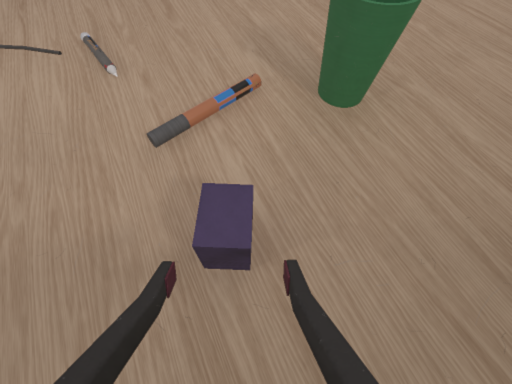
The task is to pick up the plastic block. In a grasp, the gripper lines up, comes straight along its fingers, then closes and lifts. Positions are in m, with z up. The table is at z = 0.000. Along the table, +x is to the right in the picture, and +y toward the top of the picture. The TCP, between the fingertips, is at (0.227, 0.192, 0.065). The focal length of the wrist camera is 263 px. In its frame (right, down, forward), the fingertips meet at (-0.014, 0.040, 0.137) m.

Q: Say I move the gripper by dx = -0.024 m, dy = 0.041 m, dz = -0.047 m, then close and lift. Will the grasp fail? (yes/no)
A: yes

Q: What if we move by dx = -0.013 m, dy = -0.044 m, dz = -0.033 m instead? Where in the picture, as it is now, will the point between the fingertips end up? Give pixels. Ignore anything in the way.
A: (205, 366)

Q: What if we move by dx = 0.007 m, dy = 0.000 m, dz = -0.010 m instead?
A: (242, 274)
